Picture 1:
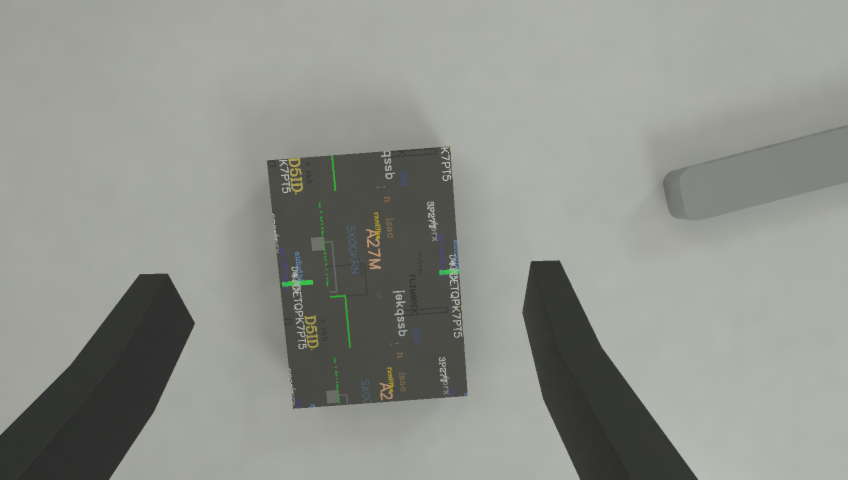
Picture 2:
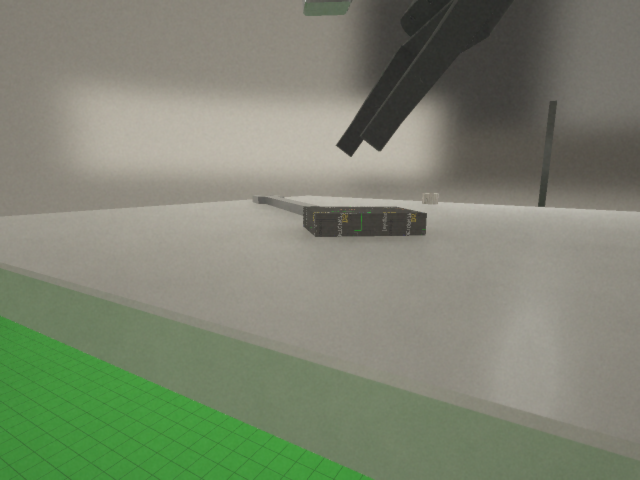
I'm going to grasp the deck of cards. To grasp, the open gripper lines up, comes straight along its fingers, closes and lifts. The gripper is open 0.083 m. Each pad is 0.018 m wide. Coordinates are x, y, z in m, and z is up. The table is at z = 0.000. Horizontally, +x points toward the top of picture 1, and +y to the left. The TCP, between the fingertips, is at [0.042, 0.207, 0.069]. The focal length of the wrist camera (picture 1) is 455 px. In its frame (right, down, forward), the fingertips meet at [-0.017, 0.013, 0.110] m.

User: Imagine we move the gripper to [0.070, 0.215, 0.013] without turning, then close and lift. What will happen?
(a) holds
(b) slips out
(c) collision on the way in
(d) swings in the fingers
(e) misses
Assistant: a
